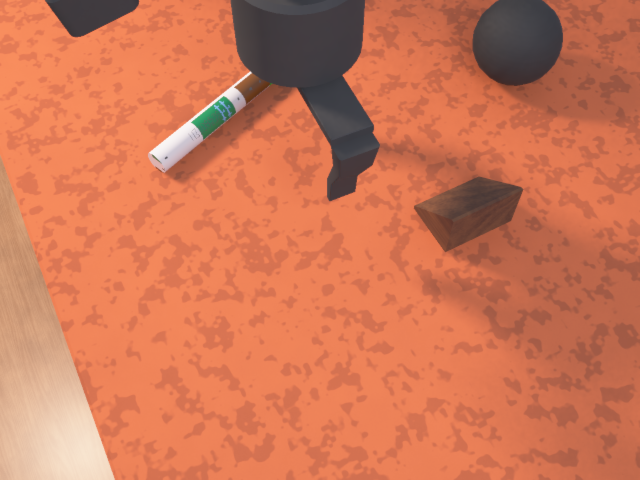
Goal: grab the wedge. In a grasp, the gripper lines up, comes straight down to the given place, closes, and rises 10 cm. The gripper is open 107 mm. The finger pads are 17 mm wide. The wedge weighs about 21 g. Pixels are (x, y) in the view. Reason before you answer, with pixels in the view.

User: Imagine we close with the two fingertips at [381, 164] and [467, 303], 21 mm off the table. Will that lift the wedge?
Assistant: Way in: clear.
Between the pads: nothing. They close 4 mm to the side of it.
Answer: No
